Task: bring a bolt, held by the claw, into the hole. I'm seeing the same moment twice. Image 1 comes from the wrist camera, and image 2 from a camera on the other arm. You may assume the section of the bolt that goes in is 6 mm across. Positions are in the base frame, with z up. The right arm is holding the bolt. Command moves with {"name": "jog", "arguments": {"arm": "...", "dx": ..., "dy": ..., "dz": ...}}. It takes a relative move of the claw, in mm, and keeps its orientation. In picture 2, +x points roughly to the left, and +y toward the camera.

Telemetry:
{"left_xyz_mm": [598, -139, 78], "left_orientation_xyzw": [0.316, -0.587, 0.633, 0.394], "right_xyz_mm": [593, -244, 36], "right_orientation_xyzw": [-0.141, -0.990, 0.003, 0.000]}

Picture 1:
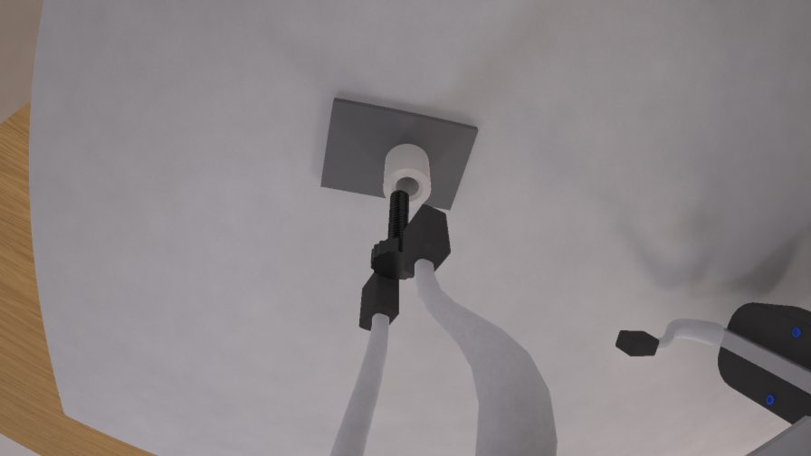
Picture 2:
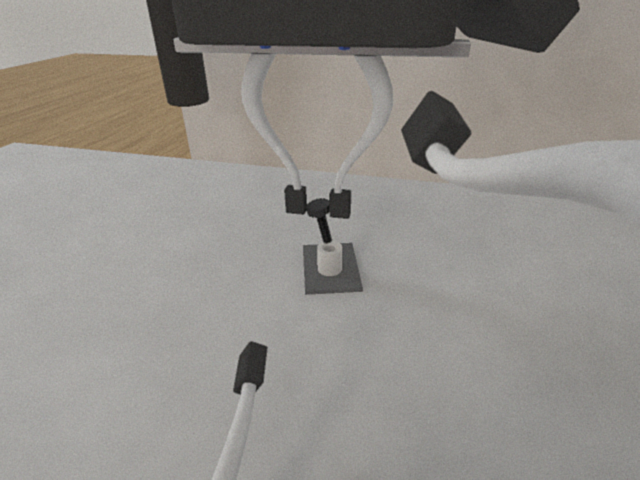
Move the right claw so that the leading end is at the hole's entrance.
{"name": "jog", "arguments": {"arm": "right", "dx": -1, "dy": 2, "dz": -3}}
